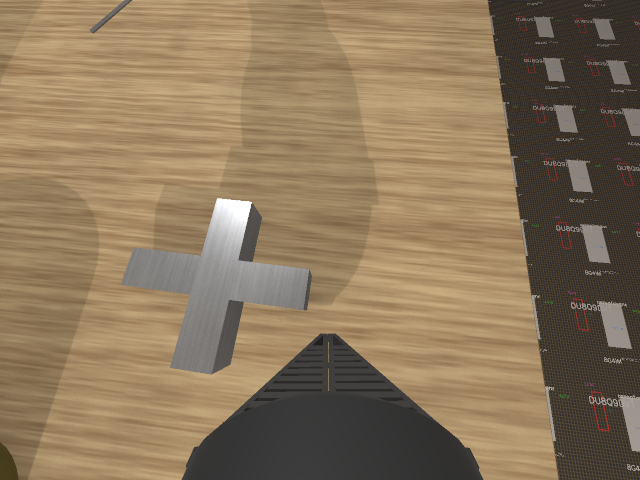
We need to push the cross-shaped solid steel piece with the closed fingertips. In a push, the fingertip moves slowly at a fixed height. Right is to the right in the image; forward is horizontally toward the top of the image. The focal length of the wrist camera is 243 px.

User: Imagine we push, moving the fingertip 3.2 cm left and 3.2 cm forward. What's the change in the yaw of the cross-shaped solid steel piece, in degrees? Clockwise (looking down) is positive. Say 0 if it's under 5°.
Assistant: -19

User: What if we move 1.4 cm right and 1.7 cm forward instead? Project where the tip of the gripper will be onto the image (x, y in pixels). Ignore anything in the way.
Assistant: [351, 305]

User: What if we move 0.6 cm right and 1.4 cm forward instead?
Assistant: [338, 311]
